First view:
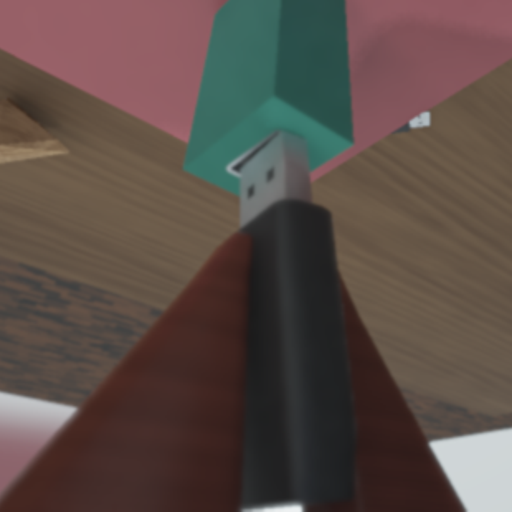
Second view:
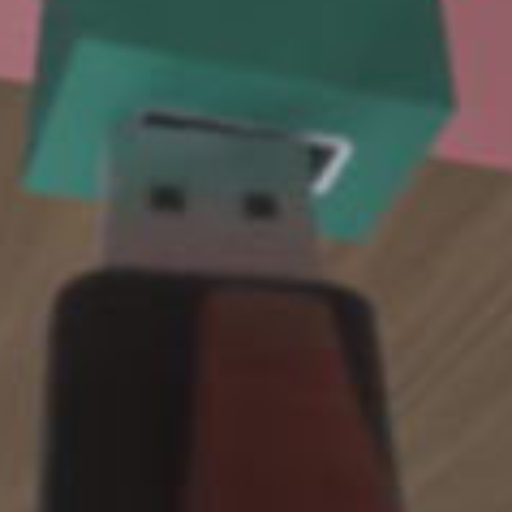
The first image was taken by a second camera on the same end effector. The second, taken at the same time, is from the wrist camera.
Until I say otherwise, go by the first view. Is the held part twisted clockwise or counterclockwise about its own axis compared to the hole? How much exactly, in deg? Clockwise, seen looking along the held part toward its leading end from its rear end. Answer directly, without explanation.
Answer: 7° counterclockwise
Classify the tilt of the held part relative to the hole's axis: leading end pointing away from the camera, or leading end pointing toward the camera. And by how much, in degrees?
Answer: 4° toward
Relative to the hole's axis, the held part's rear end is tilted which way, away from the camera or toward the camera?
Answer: away
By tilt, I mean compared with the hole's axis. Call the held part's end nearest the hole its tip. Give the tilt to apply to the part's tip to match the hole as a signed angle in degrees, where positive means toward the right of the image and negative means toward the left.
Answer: +6°
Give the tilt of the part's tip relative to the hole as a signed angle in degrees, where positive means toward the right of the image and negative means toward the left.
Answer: -6°
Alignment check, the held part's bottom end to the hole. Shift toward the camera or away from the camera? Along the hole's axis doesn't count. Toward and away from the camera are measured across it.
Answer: away
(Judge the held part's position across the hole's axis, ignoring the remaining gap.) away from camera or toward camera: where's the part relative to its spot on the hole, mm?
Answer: toward camera, 2 mm
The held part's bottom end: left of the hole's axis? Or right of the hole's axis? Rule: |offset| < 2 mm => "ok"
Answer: ok
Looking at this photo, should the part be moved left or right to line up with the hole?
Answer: It should be moved left.
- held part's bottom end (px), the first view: (272,154)
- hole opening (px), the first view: (265,157)
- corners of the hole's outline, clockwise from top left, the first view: (228,168), (278,131), (304,145), (253,180)
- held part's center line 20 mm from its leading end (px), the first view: (278,284)
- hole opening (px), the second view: (234,150)
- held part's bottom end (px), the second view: (203,153)
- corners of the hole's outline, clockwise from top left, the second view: (146,109), (344,145), (315,188), (125,156)
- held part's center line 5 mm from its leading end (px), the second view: (206,218)
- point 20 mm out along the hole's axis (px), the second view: (239,471)
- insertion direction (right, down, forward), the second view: [-0.04, -0.75, 0.66]
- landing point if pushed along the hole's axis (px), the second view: (203,146)
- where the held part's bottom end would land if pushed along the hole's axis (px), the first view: (272,151)
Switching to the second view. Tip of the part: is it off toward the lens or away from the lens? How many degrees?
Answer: Away from the lens, 7°
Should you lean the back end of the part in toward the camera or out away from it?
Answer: away
